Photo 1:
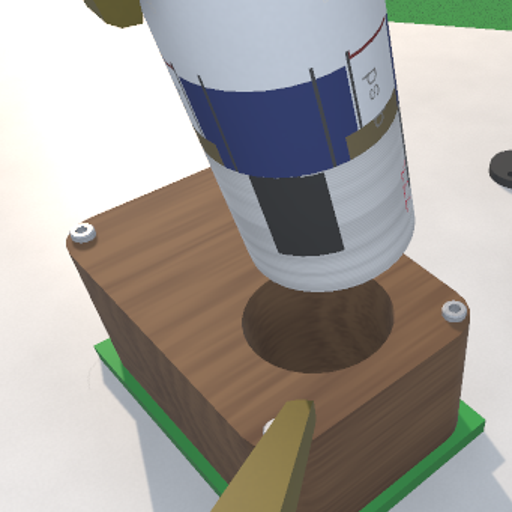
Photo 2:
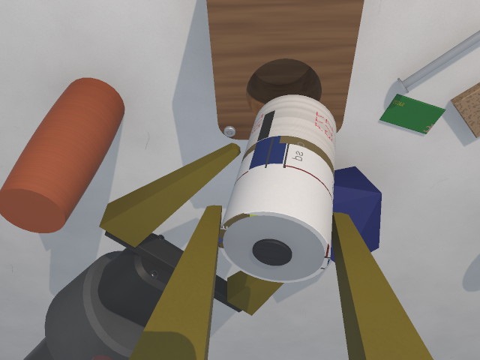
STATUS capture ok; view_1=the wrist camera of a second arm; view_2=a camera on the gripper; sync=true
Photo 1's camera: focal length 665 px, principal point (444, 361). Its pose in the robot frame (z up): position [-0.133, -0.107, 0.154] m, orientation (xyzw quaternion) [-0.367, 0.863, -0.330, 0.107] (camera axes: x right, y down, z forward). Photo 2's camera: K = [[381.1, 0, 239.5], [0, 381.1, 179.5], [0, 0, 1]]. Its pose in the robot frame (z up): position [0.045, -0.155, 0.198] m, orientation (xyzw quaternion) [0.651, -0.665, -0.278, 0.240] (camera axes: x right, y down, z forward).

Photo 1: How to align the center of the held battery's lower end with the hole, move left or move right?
Left
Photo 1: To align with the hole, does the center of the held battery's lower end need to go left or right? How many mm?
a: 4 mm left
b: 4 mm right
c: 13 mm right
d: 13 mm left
a
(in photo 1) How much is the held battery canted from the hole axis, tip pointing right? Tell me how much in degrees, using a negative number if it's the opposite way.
8
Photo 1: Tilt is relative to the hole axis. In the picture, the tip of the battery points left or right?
right
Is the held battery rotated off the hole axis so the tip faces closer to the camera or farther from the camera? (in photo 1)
Farther
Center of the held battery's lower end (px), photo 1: (331, 228)
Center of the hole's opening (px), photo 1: (319, 315)
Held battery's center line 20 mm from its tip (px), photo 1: (307, 143)
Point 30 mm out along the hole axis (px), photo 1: (305, 203)
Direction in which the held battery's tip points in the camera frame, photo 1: [0.06, 0.56, 0.83]
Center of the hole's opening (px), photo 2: (283, 94)
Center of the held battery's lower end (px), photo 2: (294, 130)
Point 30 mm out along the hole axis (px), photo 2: (286, 133)
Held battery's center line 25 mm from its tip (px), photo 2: (287, 170)
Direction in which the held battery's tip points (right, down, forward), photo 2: [0.21, -0.67, 0.72]
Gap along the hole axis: 24 mm
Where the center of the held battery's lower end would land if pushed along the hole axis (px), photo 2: (291, 99)
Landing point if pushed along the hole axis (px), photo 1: (339, 314)
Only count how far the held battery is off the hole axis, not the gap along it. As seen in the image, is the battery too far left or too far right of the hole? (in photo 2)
Too far right
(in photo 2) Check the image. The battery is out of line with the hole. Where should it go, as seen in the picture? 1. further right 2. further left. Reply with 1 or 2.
2
